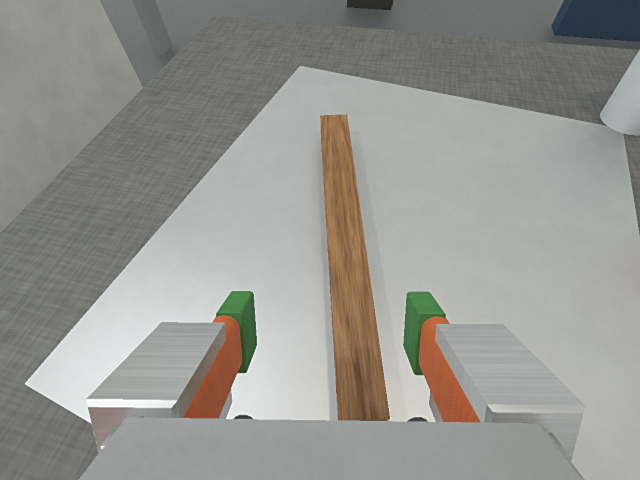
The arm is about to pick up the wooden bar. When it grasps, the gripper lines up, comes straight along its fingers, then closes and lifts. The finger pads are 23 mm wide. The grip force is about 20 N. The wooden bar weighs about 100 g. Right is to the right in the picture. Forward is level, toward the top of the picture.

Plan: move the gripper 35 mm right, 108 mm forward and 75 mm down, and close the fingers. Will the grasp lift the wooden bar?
No.

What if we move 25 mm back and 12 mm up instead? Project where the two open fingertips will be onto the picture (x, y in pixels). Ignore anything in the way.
(240, 376) and (422, 378)

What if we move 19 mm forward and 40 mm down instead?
(273, 312) and (385, 312)

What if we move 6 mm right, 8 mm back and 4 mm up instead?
(268, 334) and (426, 335)

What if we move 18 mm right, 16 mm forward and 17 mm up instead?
(296, 264) and (452, 264)
